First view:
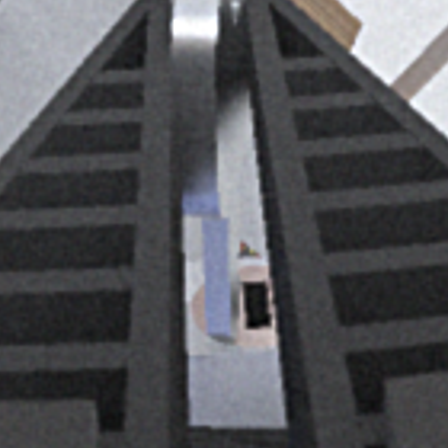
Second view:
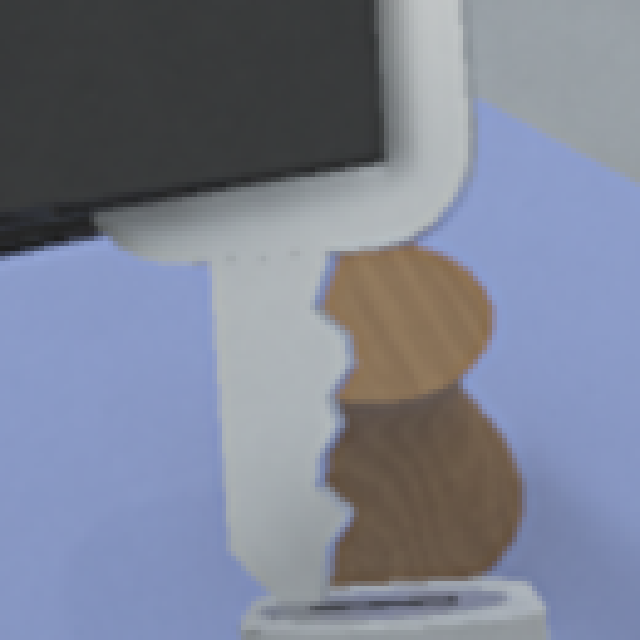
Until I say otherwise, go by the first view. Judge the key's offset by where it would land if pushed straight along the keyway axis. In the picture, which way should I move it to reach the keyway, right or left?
right
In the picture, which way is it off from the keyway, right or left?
left
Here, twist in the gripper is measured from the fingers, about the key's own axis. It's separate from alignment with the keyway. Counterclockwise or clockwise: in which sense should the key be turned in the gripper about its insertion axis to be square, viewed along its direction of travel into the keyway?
Counterclockwise
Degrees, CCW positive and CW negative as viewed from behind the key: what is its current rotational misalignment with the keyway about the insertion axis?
-11°
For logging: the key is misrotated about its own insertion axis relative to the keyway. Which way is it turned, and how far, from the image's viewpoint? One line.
clockwise 11 degrees
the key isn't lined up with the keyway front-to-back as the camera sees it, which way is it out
forward, toward the camera
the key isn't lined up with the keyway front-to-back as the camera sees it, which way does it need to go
back, away from the camera
